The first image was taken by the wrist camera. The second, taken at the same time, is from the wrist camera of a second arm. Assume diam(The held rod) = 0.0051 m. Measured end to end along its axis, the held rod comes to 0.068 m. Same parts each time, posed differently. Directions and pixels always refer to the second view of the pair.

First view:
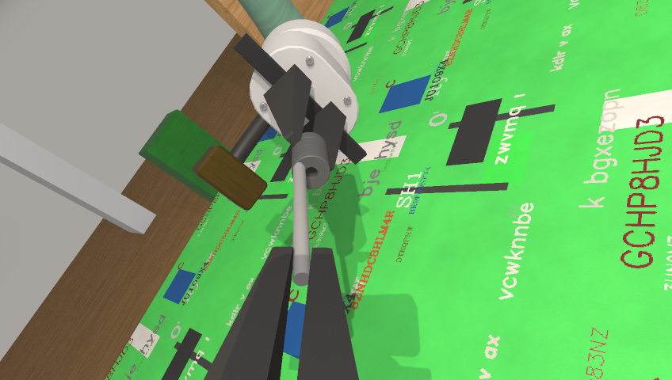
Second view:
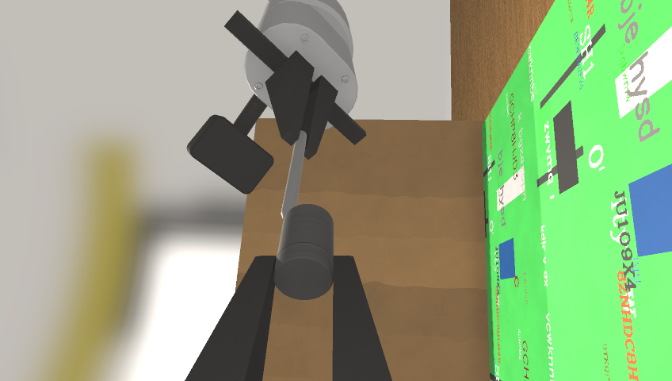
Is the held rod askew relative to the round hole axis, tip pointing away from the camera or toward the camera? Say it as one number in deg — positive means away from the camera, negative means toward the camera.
0
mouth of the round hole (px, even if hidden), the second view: (308, 224)
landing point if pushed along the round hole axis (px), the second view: (286, 223)
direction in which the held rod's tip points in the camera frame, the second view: [0.01, 0.54, -0.84]

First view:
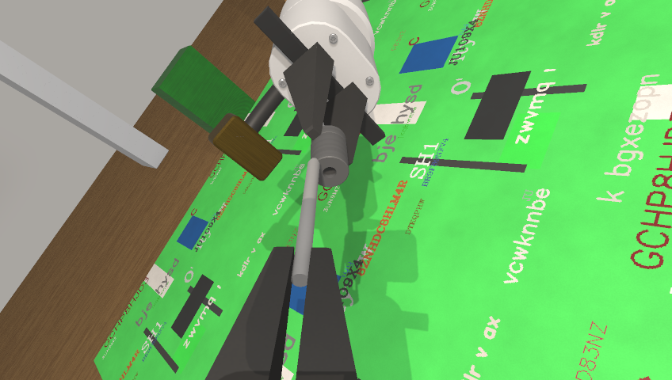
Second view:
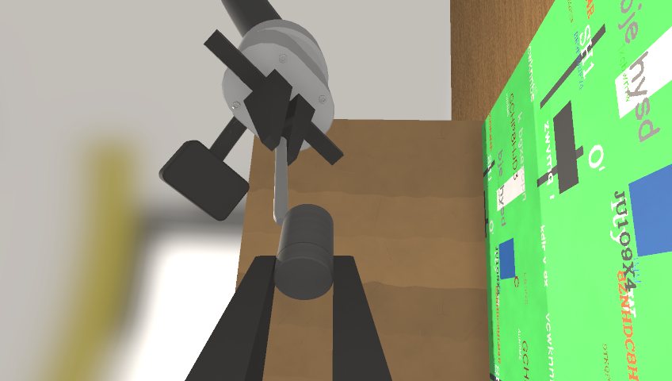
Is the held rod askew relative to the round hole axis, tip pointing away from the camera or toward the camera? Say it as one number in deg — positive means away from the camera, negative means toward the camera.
-3
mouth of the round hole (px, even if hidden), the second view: (308, 224)
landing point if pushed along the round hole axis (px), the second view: (280, 222)
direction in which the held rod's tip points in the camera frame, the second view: [0.12, 0.50, -0.86]

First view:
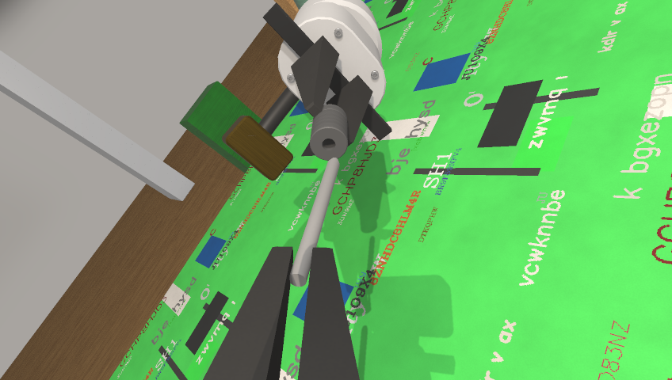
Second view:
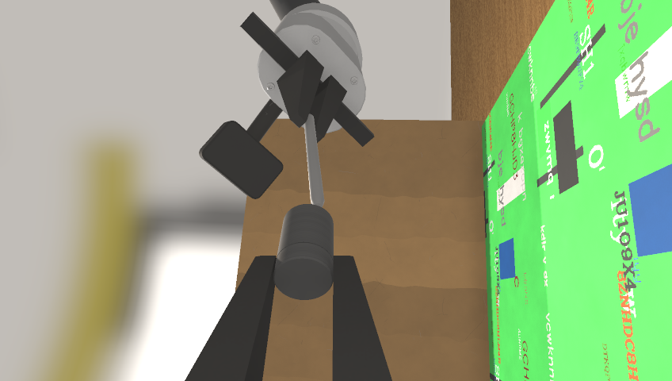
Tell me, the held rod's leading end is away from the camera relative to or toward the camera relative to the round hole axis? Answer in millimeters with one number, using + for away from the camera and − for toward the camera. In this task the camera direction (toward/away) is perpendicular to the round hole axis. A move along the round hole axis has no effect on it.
1
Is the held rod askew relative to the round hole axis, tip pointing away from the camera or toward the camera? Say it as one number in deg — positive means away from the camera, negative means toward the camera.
5
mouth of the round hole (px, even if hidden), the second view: (308, 224)
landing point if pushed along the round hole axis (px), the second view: (316, 226)
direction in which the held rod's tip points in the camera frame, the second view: [0.11, 0.61, -0.78]

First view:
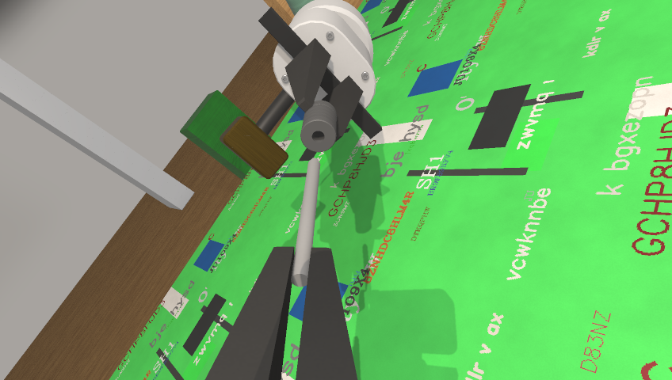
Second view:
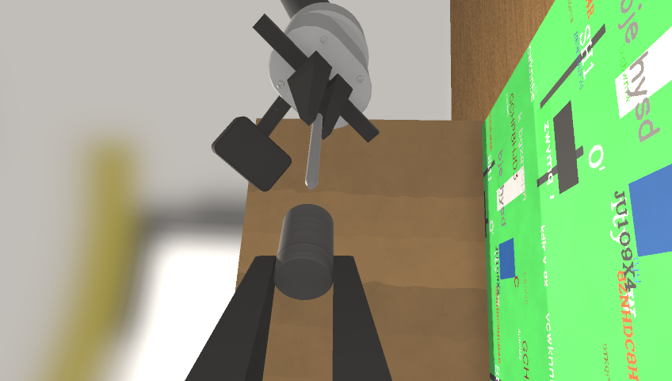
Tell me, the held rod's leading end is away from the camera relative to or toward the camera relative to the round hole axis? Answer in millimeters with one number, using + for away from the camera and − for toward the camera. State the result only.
0
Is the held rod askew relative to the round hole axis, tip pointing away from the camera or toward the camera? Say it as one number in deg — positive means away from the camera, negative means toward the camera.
0
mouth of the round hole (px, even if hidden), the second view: (308, 224)
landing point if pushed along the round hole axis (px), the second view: (307, 223)
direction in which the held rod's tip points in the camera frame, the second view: [0.00, 0.54, -0.84]

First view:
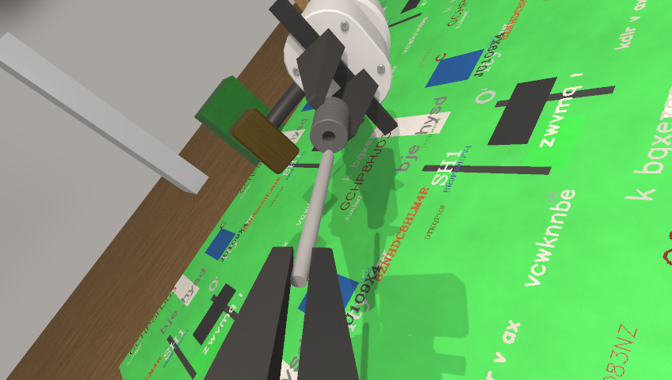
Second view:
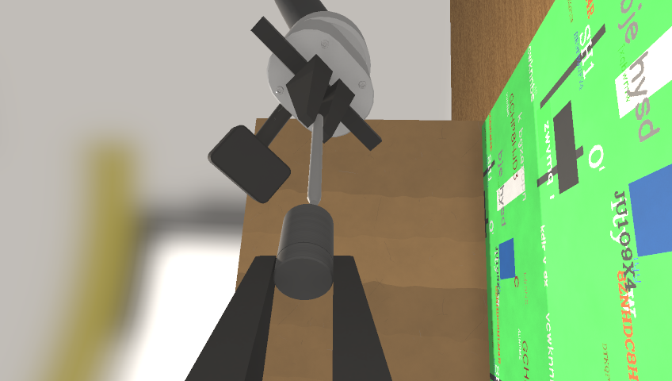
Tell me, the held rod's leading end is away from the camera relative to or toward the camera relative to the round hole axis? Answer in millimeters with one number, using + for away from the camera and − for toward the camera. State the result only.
0
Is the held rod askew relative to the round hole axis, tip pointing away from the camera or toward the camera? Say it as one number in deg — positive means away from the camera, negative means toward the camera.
4
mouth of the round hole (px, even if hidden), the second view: (308, 224)
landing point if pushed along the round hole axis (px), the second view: (312, 224)
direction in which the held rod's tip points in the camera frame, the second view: [0.02, 0.60, -0.80]
